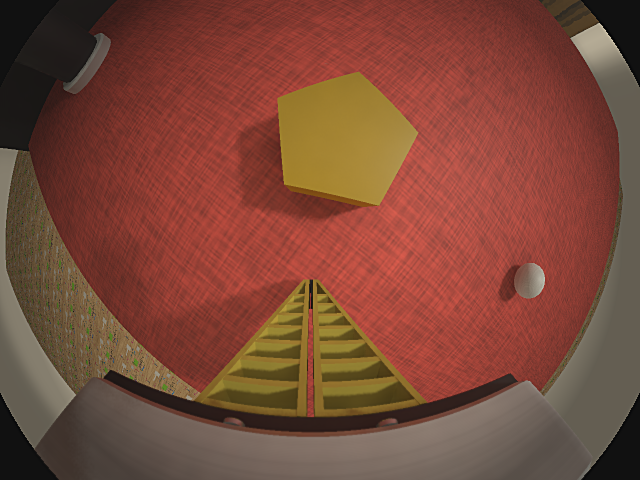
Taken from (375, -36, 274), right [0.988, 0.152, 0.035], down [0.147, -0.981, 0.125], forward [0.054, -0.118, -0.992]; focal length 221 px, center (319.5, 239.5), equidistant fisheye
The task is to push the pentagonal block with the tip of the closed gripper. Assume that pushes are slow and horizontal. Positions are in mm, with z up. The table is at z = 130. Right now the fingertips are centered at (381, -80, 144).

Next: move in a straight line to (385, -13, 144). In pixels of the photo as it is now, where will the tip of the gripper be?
(334, 176)

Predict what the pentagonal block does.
It slides along with almost no turn.
